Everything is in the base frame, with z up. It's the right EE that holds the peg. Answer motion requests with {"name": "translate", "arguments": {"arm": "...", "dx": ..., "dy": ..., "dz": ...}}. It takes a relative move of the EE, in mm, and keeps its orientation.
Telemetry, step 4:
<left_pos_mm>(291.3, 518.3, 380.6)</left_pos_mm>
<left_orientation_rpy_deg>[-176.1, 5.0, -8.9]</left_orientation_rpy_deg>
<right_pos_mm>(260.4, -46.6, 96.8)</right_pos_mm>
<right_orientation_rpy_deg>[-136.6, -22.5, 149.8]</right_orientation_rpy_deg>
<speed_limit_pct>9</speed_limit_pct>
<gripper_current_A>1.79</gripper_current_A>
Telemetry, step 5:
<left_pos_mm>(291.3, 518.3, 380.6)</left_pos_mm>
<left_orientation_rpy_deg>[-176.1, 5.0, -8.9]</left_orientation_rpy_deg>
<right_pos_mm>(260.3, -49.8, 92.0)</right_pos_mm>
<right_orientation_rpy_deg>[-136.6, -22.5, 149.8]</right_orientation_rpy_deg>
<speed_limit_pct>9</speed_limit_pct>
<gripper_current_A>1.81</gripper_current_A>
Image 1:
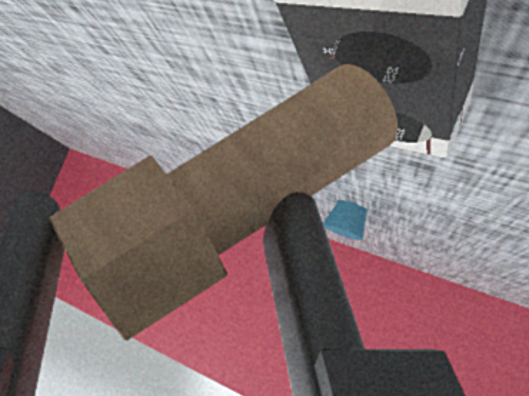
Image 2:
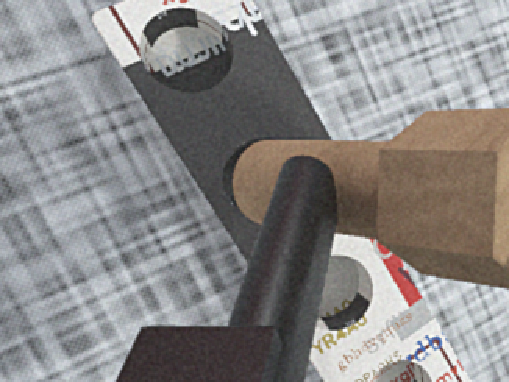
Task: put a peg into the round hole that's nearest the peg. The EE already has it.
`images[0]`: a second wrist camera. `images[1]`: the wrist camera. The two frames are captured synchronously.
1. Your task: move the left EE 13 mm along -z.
{"name": "translate", "arguments": {"arm": "left", "dx": 0.0, "dy": 0.0, "dz": -13.0}}
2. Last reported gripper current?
1.81 A
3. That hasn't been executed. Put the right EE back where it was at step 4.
{"name": "translate", "arguments": {"arm": "right", "dx": 0.1, "dy": 3.2, "dz": 4.8}}
